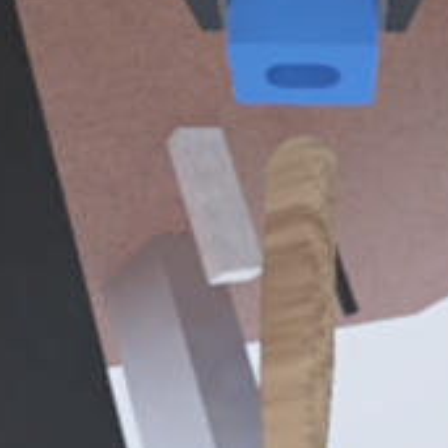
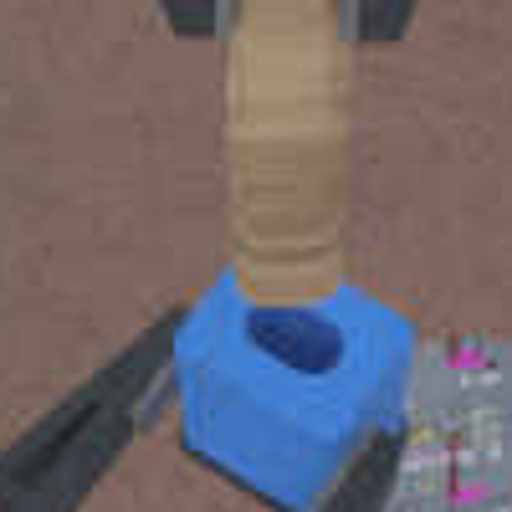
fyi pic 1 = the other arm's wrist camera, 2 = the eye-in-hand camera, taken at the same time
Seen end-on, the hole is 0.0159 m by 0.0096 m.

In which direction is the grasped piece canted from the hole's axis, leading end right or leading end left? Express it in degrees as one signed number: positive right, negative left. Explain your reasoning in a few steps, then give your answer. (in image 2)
Leading end at (288, 290)
50 mm back along its center line: (288, 80)
If it were straight, that would be at (288, 80)
The difference has a component of 0.3 px right
At about 8.82 px/mm, that's 0.3 / 8.82 = 0.0 mm
Its back end leans asin(0.0 / 50) = 0° that way
Answer: 0
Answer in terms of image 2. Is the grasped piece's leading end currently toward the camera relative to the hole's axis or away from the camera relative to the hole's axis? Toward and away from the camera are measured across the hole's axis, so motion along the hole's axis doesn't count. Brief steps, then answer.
Image 2: leading end at (288, 290), hole at (294, 334)
Image 1: leading end at (300, 143), hole at (302, 76)
Let g be the gap along the axis, d the offset away from image 2's camera, and s the offset to the right in image 2
s ≈ -0.9 mm
In image 2 it looks 6.1 mm out along the axis: 0.45 g + 0.89 d = 6.1
In image 1 it looks 13.1 mm out along the axis: 0.85 g + 0.42 d + 0.3 s = 13.1
Solving: g = 16.5 mm, d = -1.5 mm
Answer: toward
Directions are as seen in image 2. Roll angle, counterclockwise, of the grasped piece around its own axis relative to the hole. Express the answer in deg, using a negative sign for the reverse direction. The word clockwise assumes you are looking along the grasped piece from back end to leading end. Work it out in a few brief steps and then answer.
Across its leading end, its midline runs from (256, 292) to (319, 289)
Matched to the hole, that would run from (262, 275) to (314, 306)
So it's rolled about 37° counterclockwise
Answer: +37
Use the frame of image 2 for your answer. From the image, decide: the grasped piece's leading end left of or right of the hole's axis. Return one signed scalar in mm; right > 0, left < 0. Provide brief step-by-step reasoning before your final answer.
Leading end at (288, 290), hole at (294, 334)
Gap along the axis ≈ 16.4 mm
Pushed straight in, it lands at (288, 343)
Its miss has a component of 6.2 px left
Scale that way ≈ 6.74 px/mm
Offset = 6.2 / 6.74 = 0.9 mm
Answer: -0.9
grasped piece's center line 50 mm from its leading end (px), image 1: (295, 397)
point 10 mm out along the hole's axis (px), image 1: (302, 119)
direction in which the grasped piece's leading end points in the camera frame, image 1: [0.02, -0.93, 0.37]
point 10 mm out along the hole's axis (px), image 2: (294, 302)
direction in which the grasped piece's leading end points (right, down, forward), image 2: [0.03, 0.41, 0.91]
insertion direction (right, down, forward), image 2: [0.03, 0.41, 0.91]
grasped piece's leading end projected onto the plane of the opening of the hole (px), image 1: (302, 72)
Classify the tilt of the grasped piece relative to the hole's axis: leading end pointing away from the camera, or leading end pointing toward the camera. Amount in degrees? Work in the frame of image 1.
0 degrees
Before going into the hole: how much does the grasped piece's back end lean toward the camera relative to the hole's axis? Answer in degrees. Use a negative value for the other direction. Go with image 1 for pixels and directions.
0
